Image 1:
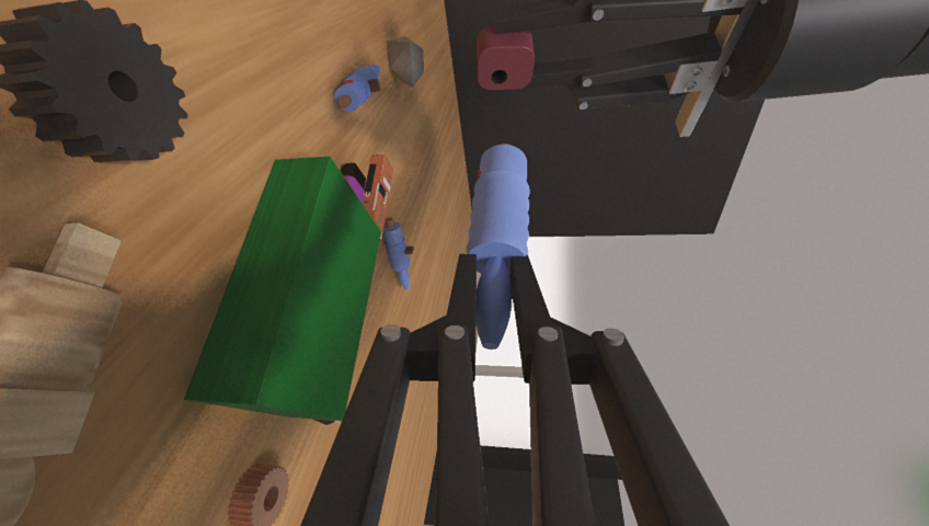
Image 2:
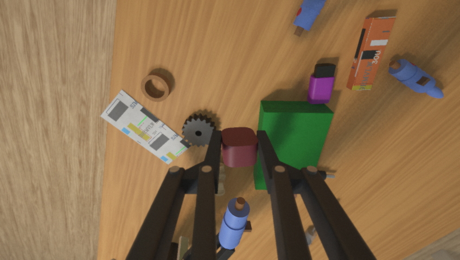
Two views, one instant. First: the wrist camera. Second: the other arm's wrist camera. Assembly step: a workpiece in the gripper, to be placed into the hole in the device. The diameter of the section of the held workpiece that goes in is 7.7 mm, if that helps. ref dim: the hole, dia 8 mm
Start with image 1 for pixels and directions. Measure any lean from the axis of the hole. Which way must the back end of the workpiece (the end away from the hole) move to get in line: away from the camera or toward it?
Away from the camera
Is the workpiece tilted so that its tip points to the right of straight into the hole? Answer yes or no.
yes
